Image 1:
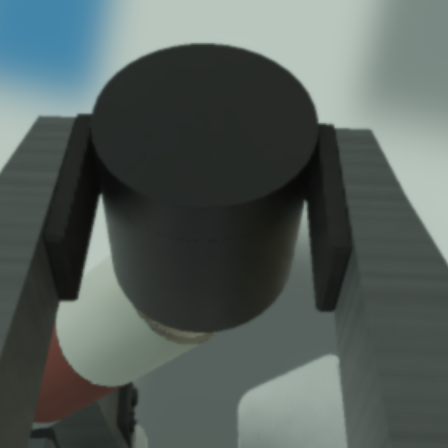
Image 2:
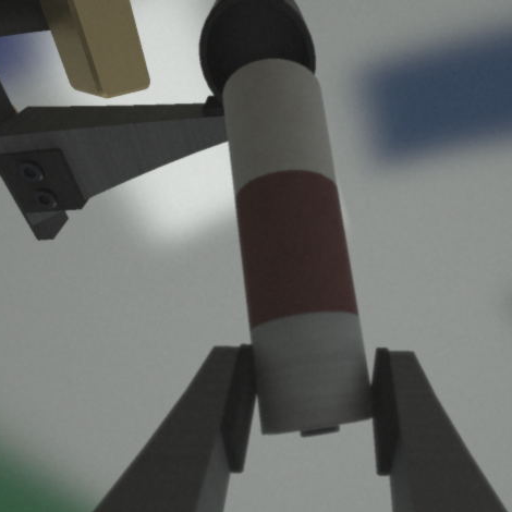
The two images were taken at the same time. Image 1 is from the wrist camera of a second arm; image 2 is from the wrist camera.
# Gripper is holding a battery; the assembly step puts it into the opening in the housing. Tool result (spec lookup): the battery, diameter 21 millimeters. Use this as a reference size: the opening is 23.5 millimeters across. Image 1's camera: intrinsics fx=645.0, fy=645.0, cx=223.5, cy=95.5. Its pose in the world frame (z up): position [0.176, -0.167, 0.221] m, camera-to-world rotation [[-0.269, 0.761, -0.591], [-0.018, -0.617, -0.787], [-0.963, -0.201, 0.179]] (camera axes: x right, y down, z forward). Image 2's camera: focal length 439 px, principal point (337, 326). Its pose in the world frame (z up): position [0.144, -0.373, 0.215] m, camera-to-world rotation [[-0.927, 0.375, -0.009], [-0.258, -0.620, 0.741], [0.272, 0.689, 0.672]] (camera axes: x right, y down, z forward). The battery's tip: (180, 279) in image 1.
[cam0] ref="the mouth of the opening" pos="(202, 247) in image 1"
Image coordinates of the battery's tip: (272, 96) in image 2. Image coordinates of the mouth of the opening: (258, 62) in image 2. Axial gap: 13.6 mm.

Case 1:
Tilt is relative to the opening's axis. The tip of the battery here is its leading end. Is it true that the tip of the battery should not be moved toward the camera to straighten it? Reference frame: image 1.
Yes
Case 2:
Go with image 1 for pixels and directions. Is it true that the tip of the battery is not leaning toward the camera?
No
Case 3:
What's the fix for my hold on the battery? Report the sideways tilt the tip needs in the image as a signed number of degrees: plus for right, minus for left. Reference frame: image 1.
-35°
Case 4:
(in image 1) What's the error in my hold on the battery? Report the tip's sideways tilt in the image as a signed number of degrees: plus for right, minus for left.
35°
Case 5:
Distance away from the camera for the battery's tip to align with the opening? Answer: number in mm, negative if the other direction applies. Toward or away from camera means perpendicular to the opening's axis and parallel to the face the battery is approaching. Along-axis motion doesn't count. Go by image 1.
-2.7
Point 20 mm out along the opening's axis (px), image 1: (201, 312)
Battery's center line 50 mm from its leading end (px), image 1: (47, 367)
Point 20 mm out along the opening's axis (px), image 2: (258, 86)
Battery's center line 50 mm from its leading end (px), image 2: (304, 321)
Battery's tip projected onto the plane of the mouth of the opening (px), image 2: (271, 79)
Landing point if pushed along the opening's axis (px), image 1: (178, 232)
